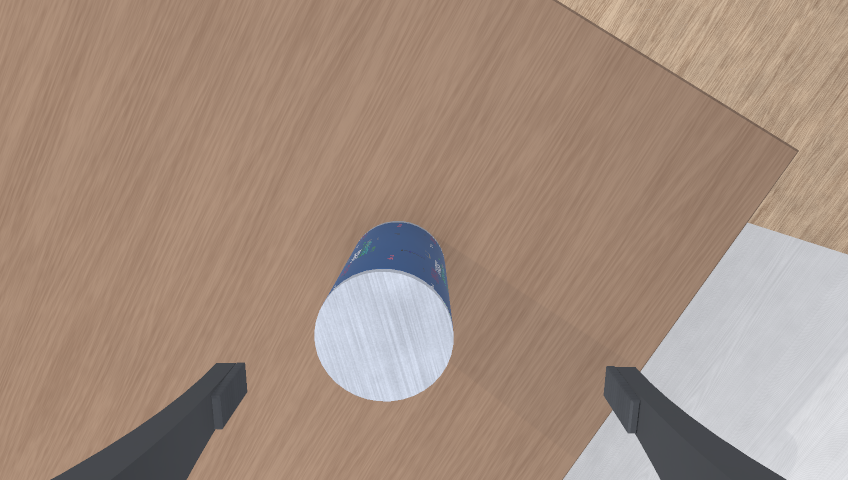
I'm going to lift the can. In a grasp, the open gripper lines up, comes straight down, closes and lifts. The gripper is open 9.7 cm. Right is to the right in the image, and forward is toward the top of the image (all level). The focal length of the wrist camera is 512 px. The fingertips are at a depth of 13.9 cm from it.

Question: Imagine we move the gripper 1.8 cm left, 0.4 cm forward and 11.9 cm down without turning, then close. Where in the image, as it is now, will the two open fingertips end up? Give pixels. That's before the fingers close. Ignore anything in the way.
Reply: (292, 252) and (487, 254)

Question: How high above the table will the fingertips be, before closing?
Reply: 10.1 cm

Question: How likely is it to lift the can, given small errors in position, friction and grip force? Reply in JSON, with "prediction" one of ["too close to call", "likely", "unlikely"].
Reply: {"prediction": "unlikely"}
